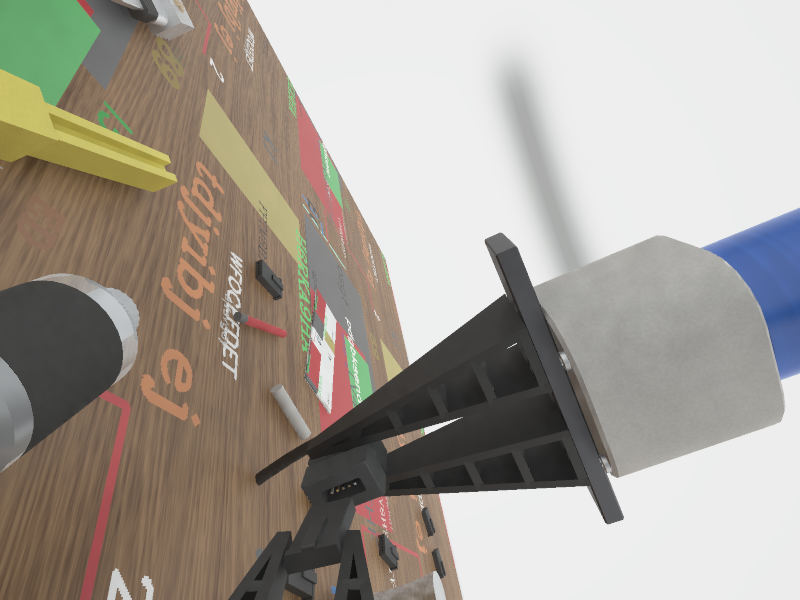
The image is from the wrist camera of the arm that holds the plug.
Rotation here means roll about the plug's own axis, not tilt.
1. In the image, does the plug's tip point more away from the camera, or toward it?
away
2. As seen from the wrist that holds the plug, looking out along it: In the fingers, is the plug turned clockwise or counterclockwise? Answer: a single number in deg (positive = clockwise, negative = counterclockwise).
-16
